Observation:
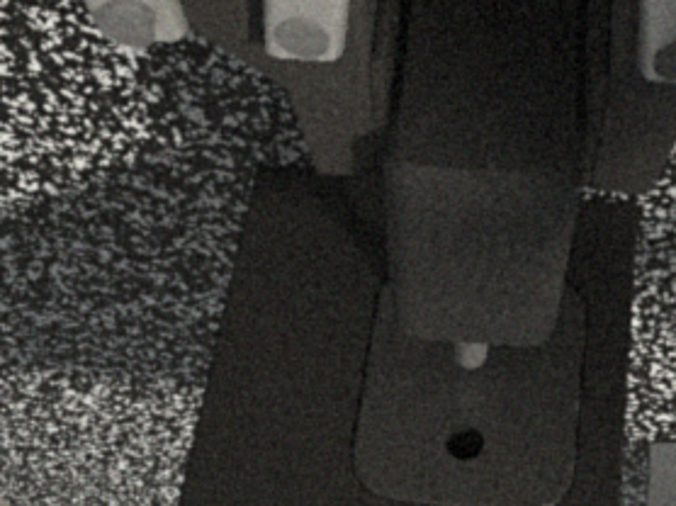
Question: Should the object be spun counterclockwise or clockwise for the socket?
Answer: Clockwise
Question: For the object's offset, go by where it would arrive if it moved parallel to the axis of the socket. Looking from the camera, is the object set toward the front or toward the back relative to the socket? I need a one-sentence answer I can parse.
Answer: It is set toward the back.
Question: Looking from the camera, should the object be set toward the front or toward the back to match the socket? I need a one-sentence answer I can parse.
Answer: It should be set toward the front.
